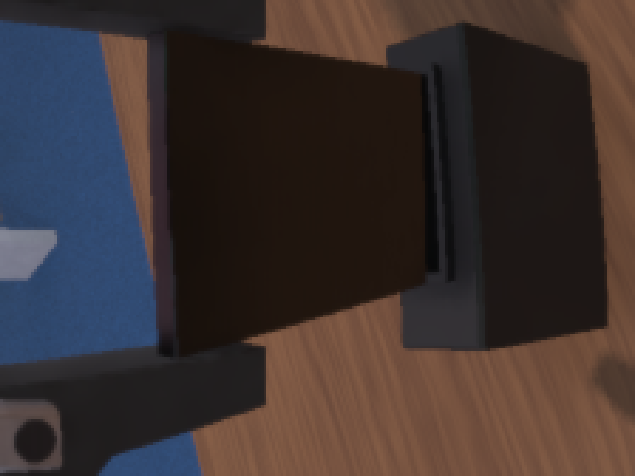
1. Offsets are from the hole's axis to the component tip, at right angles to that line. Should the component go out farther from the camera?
Yes
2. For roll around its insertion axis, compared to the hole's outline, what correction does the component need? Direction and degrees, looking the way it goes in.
Counterclockwise 6°
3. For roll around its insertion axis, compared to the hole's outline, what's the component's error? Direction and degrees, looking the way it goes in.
Clockwise 6°
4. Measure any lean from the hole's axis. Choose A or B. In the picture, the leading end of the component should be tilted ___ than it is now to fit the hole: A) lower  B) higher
A
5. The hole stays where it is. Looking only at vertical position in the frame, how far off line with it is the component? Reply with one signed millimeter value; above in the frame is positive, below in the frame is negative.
-1.4 mm
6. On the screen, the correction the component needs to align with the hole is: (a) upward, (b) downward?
(a) upward
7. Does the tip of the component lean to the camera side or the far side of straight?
It leans to the far side, by 14°.
